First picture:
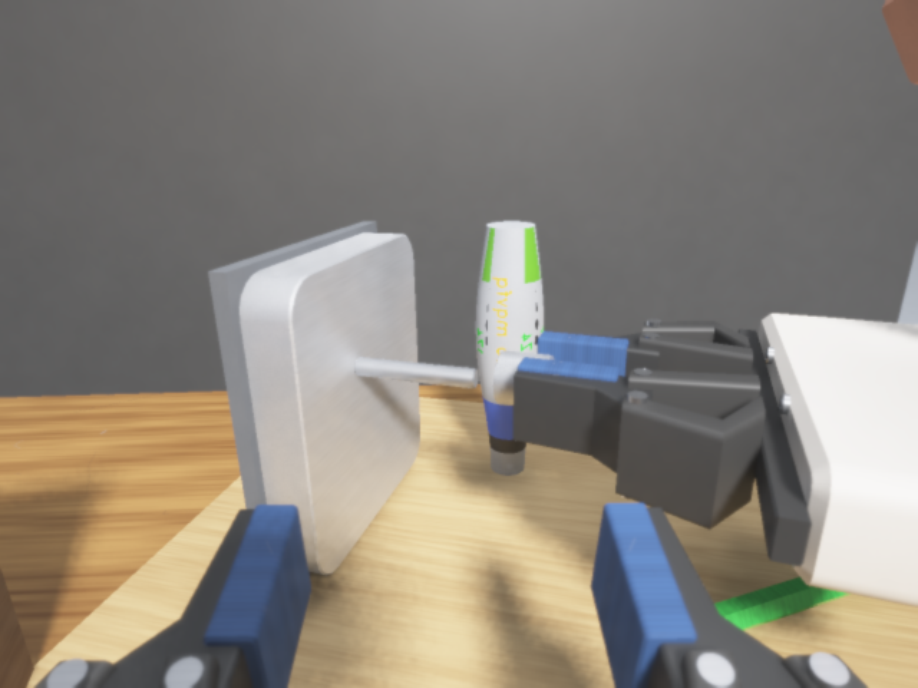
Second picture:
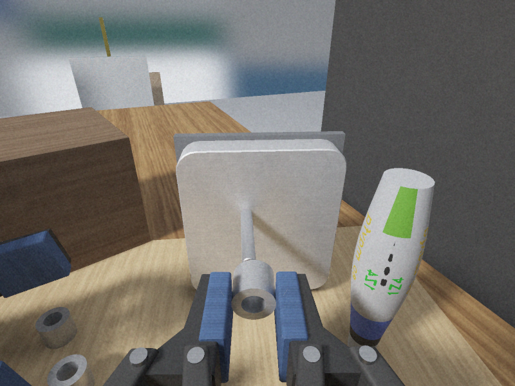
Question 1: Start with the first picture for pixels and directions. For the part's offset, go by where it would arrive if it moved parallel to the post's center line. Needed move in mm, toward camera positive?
1.0 mm
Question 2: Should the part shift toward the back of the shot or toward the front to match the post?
Toward the front
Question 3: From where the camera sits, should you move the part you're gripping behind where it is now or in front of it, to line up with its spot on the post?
In front
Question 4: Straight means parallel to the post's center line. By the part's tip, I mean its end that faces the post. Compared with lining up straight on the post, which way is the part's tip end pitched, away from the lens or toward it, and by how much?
Away from the lens, 2.8°
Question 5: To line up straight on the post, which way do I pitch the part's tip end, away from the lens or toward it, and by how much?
Toward the lens, 2.8°
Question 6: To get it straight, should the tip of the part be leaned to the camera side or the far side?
Lean it 2.8° to the camera side.
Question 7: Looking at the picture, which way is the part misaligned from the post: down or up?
Up
